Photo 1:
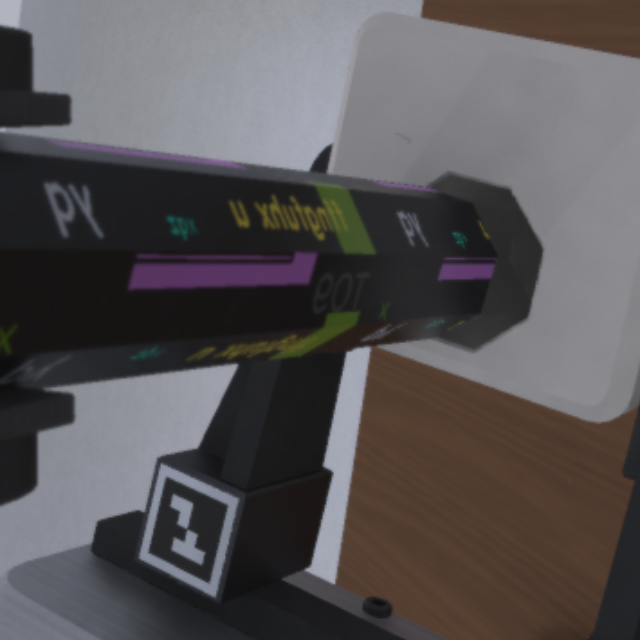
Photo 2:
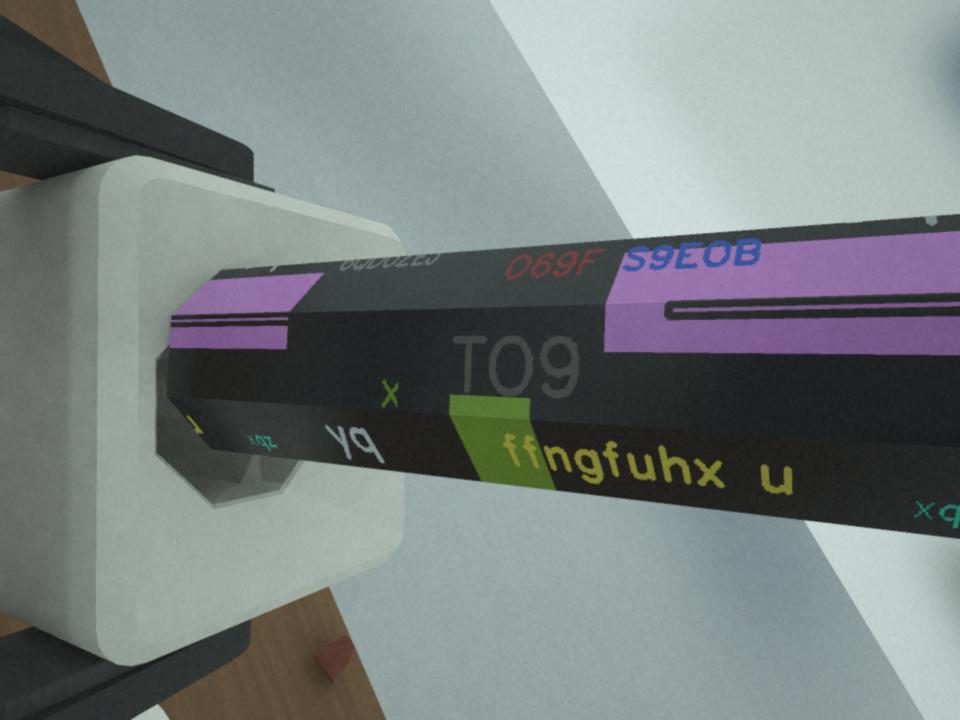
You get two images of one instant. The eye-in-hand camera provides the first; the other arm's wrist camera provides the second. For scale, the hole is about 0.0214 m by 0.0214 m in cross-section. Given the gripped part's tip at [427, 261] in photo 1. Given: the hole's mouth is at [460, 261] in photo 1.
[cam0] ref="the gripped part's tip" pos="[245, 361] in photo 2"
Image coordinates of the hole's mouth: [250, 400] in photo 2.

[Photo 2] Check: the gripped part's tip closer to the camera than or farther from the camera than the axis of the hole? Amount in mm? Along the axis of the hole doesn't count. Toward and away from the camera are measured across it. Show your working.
Photo 2: tip at [245, 361], hole at [250, 400]
Photo 1: tip at [427, 261], hole at [460, 261]
Let g be the gap along the axis, d the offset away from photo 2's camera, and s the offset downward in photo 2
s ≈ -4.3 mm
In photo 2 it looks -0.9 mm out along the axis: 0.63 g + 0.77 d + 0.04 s = -0.9
In photo 1 it looks -0.4 mm across the axis (down is positive): -0.92 d + 0.4 s = -0.4
Solving: g = 0.6 mm, d = -1.4 mm
=> 1.4 mm closer
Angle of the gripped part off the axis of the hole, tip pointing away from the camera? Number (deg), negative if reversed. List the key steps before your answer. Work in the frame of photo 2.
Tip at [245, 361]
50 mm back along its center line: [742, 372]
If it were straight, that would be at [737, 367]
The difference has a component of 6.3 px farther from the camera
At about 2.52 px/mm, that's 6.3 / 2.52 = 2.5 mm
Its tail end leans asin(2.5 / 50) = 3° that way, so its tip points closer to the camera
=> -3
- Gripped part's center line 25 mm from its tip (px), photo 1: [326, 261]
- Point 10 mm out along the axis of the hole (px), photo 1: [424, 265]
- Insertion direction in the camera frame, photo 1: [0.48, 0.01, 0.88]
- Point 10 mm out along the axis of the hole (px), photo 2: [316, 404]
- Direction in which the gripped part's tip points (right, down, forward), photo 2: [-0.88, -0.01, 0.47]
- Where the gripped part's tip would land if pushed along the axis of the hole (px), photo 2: [242, 361]
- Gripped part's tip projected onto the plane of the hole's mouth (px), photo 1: [429, 261]
